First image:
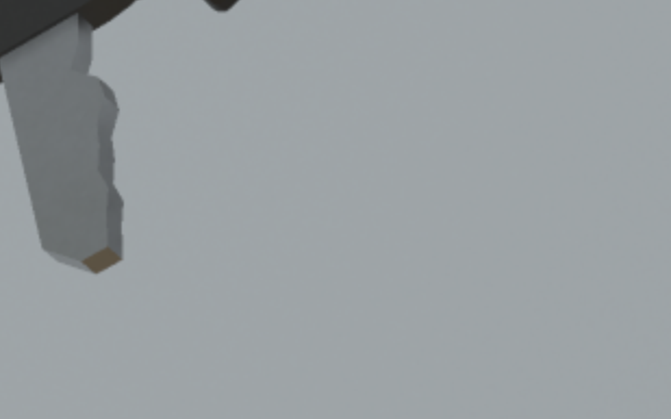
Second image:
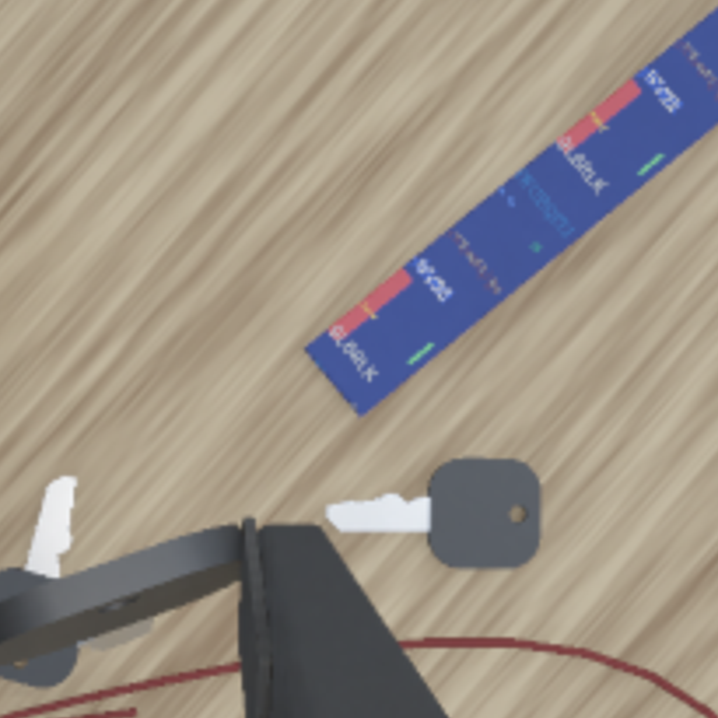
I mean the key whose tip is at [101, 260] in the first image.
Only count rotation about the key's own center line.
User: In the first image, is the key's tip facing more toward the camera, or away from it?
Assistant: toward
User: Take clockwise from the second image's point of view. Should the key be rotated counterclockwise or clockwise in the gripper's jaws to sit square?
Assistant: clockwise
